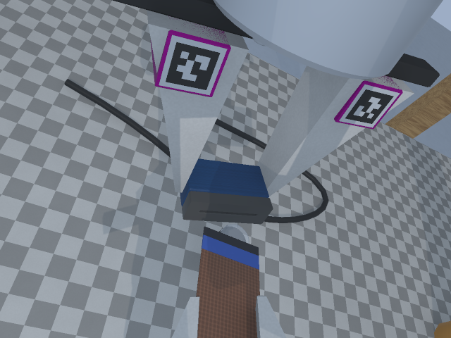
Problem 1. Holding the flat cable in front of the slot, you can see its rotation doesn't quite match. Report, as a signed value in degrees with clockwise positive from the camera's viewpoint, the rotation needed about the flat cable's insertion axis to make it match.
-9 degrees
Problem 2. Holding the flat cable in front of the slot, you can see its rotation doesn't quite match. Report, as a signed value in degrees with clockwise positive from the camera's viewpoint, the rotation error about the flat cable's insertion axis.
+9 degrees
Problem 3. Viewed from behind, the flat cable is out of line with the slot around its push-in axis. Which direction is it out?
Clockwise
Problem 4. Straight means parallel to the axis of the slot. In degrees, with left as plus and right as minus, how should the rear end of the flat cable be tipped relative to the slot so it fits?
-11°
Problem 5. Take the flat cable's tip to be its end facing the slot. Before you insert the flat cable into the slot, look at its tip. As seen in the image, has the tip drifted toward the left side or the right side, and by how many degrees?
The right side, 11 degrees
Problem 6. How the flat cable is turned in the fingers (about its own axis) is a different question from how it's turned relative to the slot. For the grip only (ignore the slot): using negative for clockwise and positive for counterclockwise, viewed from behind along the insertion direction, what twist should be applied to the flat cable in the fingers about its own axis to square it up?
30°
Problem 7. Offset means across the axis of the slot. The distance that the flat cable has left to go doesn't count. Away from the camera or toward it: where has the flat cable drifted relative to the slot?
Away from it
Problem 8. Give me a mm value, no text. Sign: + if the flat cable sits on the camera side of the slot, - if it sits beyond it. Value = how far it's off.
-1.8
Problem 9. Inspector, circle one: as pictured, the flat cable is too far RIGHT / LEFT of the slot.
Left
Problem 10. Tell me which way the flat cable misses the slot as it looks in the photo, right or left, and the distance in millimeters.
Left, 0.9 millimeters
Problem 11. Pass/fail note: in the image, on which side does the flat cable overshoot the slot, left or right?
Left
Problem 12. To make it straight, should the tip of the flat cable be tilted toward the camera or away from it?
The tip should be tilted 10° toward the camera.
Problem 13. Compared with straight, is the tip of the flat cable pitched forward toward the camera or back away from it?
The tip is pitched back away from the camera.
